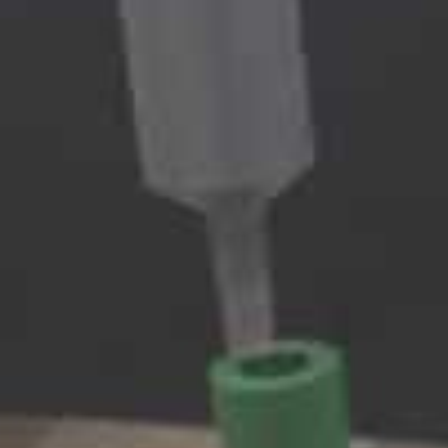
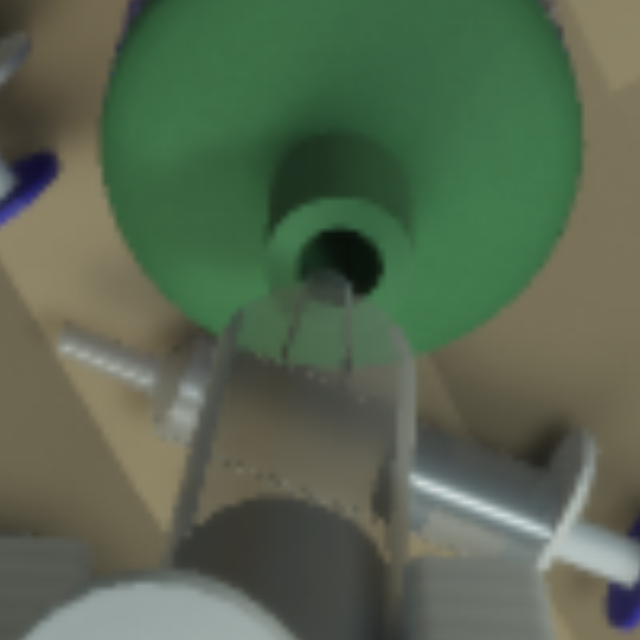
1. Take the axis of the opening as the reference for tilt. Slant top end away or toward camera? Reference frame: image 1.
toward
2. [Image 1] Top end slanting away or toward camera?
away
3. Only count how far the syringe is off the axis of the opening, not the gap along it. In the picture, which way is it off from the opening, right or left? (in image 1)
left
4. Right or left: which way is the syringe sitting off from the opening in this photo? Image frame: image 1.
left
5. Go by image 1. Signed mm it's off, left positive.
1.8 mm
